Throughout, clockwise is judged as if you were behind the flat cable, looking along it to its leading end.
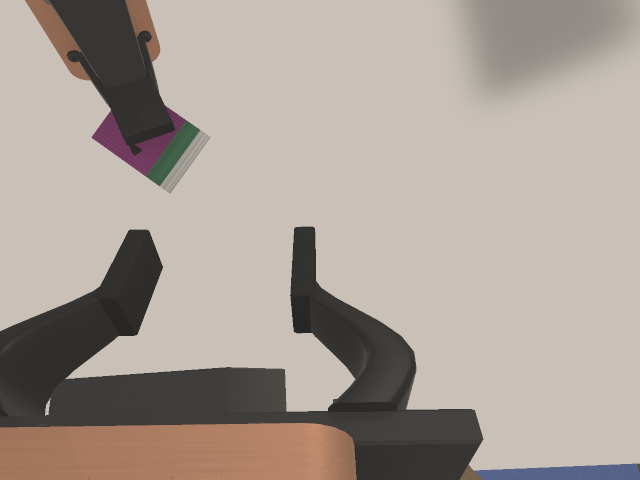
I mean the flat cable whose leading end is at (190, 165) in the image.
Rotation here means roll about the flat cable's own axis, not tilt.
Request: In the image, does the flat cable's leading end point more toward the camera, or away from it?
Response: Toward
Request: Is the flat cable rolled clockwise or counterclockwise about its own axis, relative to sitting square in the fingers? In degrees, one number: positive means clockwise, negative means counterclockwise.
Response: +18
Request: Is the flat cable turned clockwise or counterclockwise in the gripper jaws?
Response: Clockwise
